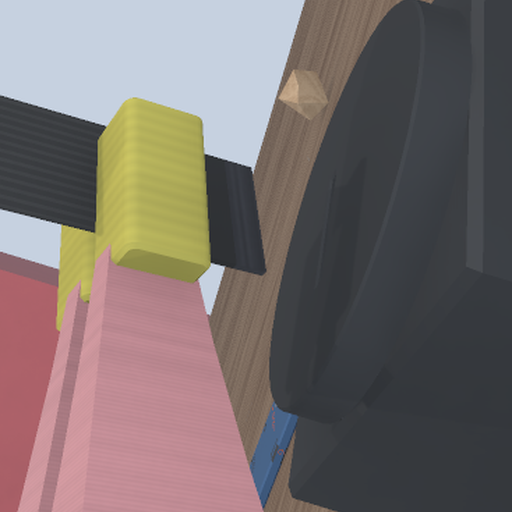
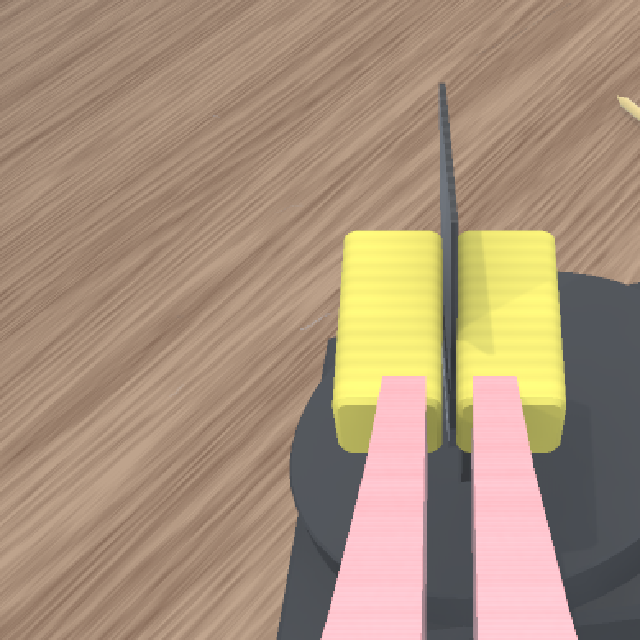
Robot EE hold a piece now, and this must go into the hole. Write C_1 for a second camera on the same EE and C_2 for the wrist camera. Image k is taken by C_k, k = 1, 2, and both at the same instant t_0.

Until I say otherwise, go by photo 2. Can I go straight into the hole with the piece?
No. Swing the piece's back end 11 degrees to the left and 18 degrees further from the camera, pivoting on its leading end. Roll it 4 degrees clockwise, as seen from its back end. Move the piece 0.9 mm to the right and 1.6 mm further from the camera. Then slide it straight in.

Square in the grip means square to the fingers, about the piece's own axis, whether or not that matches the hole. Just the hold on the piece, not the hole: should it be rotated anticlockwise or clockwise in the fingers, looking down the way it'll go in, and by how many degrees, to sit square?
Clockwise, 4°

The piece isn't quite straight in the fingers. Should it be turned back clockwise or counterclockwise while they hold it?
It should be turned back clockwise, 4 degrees.
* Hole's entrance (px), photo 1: (326, 226)
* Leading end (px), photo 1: (256, 219)
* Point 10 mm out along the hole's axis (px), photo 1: (248, 202)
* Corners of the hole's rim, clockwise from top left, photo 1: (336, 169), (321, 277), (315, 287), (330, 180)
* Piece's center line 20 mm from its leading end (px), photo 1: (107, 178)
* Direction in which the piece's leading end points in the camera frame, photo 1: [0.91, 0.24, 0.34]
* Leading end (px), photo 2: (448, 383)
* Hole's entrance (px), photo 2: (471, 423)
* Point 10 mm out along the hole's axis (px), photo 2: (449, 362)
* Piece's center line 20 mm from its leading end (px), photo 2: (448, 274)
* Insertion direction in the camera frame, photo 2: [0.26, 0.74, 0.62]
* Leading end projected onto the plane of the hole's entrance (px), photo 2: (467, 434)
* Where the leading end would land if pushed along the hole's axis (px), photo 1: (323, 239)

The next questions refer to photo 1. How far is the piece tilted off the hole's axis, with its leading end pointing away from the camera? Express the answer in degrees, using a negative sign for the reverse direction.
21

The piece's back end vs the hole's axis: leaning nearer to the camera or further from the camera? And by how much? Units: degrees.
21 degrees nearer
